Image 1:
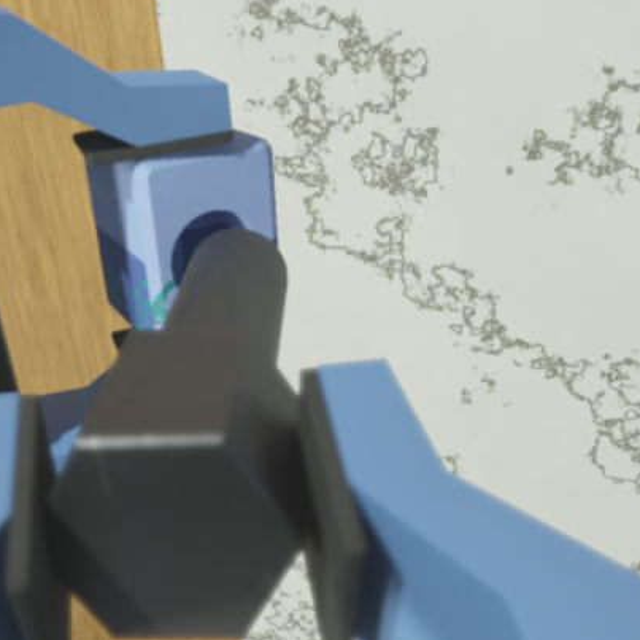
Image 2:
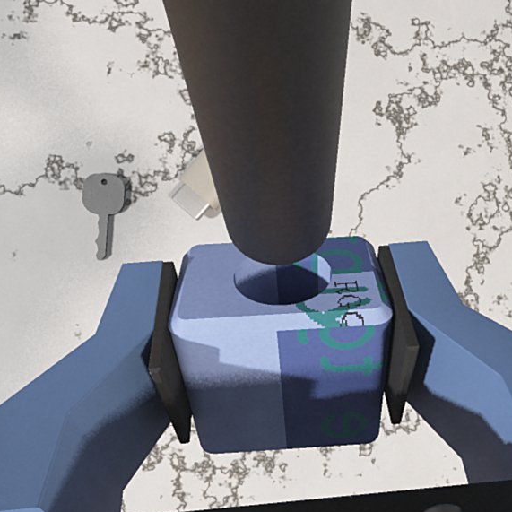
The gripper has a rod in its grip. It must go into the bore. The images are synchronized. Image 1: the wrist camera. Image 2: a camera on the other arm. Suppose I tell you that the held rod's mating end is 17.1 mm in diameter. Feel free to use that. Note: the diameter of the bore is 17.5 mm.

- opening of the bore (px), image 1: (216, 259)
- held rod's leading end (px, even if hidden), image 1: (239, 274)
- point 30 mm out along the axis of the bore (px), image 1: (291, 307)
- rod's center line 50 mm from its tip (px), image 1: (202, 406)
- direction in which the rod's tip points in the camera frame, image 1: [0.11, -0.51, 0.85]
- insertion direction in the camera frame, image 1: [-0.39, -0.44, 0.81]
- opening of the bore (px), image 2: (282, 274)
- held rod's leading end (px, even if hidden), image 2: (279, 224)
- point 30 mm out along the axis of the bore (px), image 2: (270, 99)
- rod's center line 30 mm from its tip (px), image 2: (266, 82)
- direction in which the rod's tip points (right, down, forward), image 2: [0.00, 0.34, 0.94]
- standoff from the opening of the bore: 10.2 mm
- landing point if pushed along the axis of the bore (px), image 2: (282, 274)
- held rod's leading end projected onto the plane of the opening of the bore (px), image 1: (216, 259)
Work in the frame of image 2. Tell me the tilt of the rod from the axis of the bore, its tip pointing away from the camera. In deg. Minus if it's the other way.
29
